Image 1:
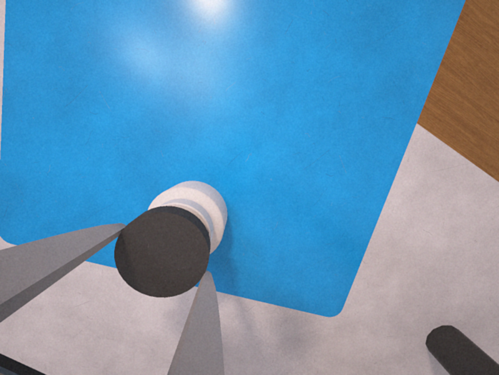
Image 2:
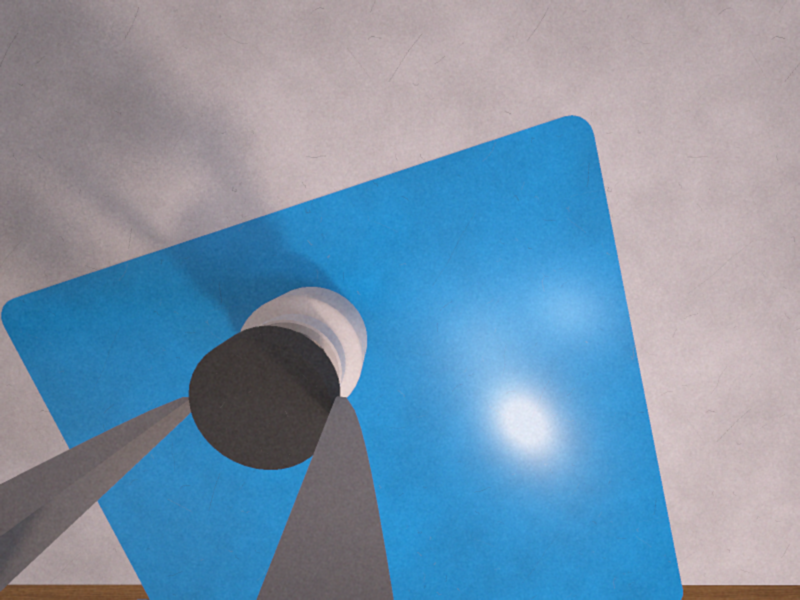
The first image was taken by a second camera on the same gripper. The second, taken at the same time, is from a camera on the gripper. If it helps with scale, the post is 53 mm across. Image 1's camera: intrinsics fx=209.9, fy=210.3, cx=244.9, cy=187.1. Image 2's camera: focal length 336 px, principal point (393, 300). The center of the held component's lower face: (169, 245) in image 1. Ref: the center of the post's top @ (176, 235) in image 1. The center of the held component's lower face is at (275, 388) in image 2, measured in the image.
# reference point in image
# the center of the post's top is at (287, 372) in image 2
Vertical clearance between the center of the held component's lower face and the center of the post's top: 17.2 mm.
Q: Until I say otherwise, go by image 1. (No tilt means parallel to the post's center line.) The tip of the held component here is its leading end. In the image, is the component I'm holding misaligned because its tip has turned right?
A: No
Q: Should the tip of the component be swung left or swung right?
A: It should be swung right.
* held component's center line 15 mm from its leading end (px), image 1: (162, 256)
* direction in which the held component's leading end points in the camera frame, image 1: [-0.09, -0.17, 0.98]
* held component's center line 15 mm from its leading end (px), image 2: (260, 407)
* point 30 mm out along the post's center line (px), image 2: (264, 401)
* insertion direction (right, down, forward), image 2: [0.00, -0.18, 0.98]
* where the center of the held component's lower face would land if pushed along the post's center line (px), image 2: (287, 373)
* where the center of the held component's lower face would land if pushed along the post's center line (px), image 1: (176, 235)
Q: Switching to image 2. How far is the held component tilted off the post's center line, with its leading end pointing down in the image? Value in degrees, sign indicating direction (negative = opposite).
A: -4
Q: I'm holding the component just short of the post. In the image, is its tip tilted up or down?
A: Up
